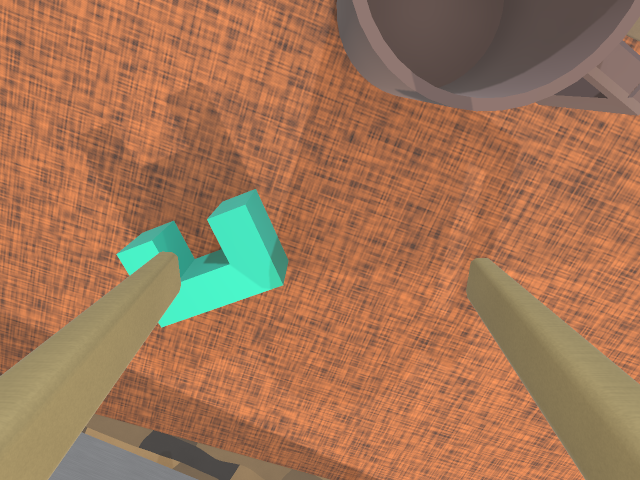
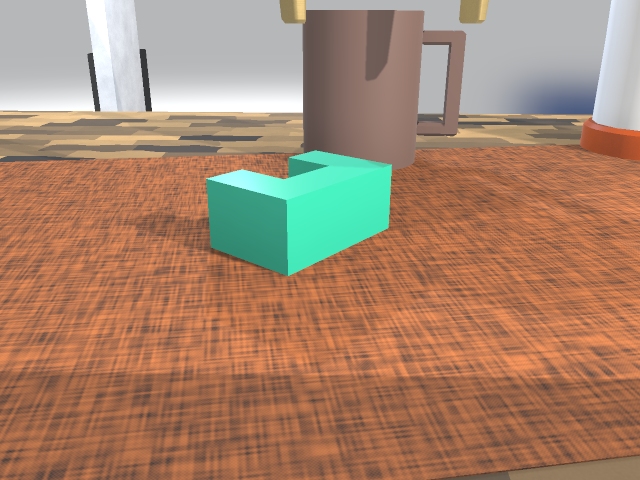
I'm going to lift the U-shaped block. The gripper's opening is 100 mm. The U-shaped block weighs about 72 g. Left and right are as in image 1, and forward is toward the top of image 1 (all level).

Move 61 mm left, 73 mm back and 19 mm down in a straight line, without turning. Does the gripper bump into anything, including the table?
No.
